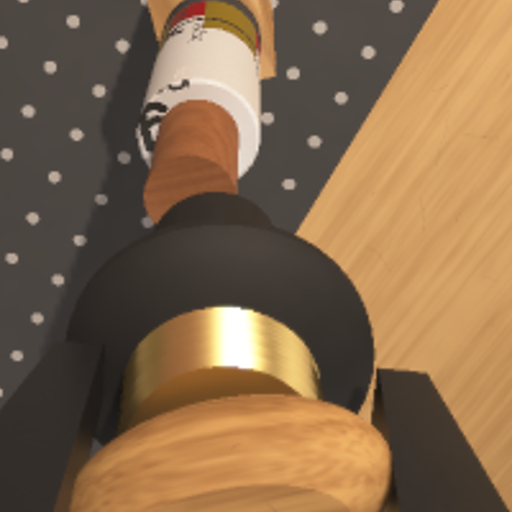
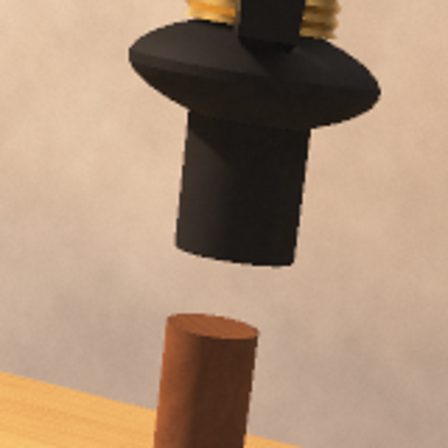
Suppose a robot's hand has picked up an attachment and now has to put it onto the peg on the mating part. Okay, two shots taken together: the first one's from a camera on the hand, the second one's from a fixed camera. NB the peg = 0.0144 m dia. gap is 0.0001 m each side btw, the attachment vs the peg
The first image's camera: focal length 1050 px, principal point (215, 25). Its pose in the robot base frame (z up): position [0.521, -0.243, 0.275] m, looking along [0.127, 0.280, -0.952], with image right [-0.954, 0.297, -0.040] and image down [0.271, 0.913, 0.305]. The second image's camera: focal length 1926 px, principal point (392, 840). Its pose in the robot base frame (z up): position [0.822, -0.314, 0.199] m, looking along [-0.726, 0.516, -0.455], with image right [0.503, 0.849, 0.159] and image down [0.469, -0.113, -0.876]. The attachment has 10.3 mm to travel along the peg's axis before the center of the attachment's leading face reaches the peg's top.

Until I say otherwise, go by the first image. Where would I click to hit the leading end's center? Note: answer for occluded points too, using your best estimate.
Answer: (214, 248)

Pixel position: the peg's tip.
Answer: (190, 197)

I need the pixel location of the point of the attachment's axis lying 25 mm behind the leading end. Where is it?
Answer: (219, 352)

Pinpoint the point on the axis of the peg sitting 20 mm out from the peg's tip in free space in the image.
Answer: (181, 265)

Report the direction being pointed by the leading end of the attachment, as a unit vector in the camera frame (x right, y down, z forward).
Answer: [-0.02, -0.31, 0.95]

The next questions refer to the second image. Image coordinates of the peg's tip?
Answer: (212, 325)

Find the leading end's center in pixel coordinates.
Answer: (234, 254)

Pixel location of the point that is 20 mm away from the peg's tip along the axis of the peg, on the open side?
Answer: (228, 193)

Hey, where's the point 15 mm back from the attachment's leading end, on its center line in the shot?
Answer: (246, 153)

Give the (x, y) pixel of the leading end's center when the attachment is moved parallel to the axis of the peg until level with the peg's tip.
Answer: (226, 320)

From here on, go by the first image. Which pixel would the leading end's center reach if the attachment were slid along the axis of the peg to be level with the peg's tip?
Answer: (217, 214)

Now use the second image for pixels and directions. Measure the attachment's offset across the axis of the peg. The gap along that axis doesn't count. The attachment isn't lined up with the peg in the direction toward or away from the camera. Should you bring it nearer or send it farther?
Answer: Nearer

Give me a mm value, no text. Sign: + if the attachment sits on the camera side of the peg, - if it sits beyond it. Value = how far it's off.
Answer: -5

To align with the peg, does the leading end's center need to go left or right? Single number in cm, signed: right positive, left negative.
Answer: -0.2

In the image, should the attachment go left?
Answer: Yes

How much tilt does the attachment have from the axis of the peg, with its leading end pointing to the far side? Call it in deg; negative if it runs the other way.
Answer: -4

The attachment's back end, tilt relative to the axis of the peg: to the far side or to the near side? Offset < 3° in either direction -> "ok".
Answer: far side

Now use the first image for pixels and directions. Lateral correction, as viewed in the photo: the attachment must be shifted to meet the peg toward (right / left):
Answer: Left

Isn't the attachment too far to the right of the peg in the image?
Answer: Yes
